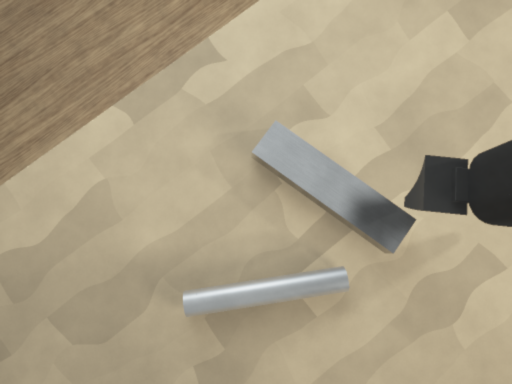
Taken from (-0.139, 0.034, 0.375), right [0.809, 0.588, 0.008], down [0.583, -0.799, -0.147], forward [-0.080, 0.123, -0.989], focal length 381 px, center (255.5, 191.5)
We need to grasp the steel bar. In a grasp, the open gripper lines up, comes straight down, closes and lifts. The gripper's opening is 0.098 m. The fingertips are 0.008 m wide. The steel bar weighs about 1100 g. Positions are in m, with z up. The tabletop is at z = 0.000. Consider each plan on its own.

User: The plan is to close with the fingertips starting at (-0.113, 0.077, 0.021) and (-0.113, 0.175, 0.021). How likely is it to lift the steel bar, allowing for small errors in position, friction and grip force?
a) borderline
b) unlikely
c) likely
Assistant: a

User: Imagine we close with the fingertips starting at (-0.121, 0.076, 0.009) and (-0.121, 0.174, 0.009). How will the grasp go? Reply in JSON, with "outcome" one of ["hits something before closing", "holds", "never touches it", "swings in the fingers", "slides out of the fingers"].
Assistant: {"outcome": "holds"}

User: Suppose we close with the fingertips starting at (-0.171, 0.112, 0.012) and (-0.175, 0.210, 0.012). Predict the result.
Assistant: A finger hits the steel bar on the way in.

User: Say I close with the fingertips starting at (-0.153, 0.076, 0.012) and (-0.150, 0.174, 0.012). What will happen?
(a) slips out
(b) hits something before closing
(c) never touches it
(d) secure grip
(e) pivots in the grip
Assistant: e

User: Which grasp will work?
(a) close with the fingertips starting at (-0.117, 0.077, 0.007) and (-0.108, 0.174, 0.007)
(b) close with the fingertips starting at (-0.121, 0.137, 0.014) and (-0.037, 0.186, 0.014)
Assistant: (a)

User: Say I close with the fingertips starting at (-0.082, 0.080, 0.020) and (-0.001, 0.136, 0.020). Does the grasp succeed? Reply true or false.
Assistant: false

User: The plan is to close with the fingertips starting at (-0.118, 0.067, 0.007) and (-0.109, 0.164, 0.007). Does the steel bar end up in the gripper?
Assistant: Yes

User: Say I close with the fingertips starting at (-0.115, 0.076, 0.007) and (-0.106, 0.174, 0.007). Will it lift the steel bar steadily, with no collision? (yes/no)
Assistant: yes

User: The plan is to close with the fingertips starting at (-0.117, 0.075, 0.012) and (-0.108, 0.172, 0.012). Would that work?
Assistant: Yes.

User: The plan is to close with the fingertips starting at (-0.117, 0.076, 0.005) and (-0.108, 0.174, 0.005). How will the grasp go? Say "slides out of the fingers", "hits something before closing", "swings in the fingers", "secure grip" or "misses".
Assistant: secure grip
